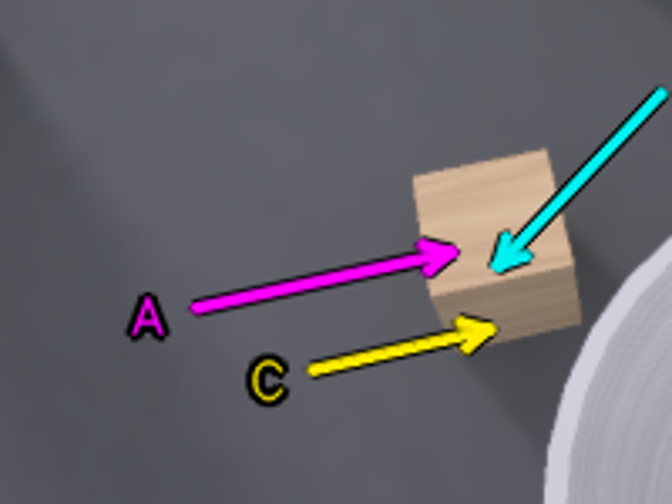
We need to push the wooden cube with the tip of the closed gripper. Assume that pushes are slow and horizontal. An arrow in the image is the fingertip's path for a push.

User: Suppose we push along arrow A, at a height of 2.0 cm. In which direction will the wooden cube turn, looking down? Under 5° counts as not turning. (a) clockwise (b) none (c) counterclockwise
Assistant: b
